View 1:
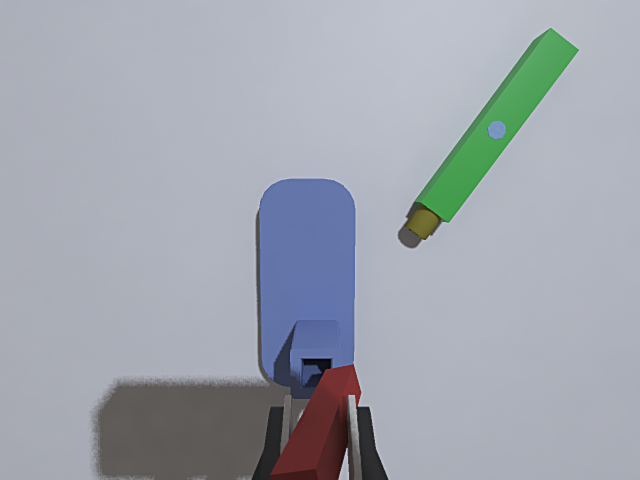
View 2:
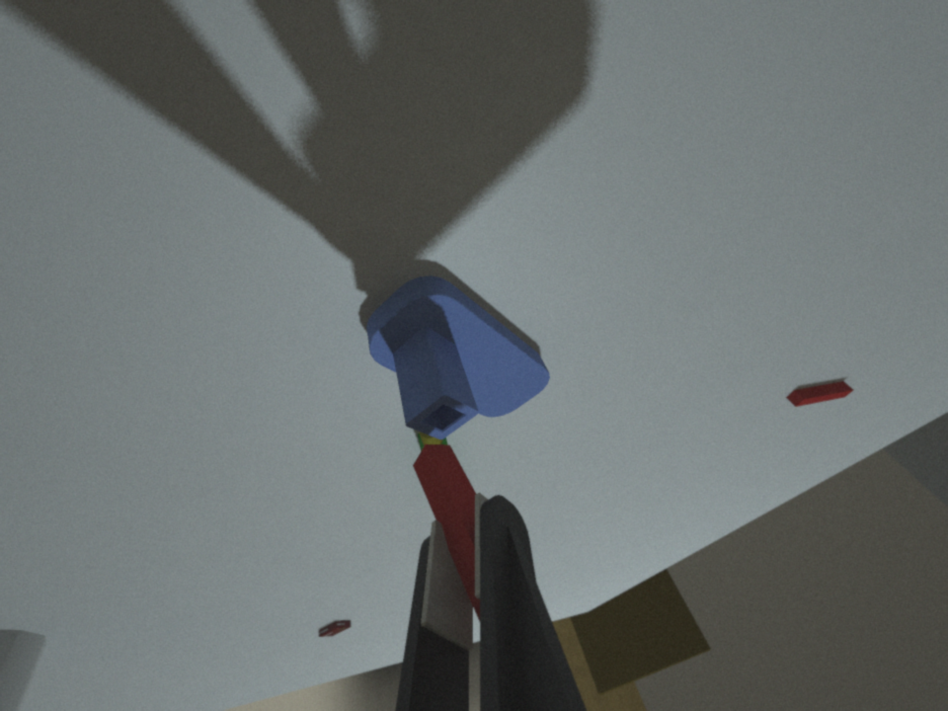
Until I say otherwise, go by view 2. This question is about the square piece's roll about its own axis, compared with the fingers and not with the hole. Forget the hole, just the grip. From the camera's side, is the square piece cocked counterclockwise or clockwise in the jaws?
counterclockwise
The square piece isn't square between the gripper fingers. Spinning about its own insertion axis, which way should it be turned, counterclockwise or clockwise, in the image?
clockwise
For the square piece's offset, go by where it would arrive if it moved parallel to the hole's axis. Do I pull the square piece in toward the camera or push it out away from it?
Pull it in toward the camera, 5.4 mm.
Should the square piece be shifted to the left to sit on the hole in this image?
No
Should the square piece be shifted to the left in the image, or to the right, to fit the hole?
It should be shifted to the right.
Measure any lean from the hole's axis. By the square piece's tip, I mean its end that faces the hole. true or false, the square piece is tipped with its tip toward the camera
false
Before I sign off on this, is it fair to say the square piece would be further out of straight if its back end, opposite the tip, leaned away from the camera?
No
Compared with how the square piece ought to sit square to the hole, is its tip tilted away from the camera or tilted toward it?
Away from the camera
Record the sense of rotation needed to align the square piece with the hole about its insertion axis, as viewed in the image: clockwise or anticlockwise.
clockwise
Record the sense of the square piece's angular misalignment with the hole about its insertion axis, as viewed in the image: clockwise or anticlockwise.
anticlockwise
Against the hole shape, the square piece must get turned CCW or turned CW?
CW
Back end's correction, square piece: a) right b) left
b
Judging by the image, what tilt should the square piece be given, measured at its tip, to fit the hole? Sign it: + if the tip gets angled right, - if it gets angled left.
11°
